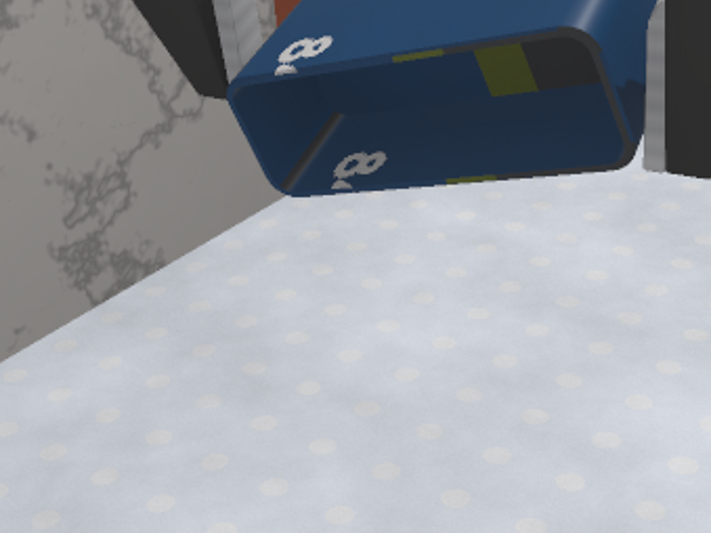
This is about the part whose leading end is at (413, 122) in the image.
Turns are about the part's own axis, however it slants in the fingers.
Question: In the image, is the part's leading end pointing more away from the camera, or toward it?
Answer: toward
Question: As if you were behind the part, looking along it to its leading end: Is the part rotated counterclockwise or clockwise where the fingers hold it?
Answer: clockwise
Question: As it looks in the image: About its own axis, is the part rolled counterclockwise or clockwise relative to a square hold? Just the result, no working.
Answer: counterclockwise
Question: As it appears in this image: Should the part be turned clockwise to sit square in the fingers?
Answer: yes
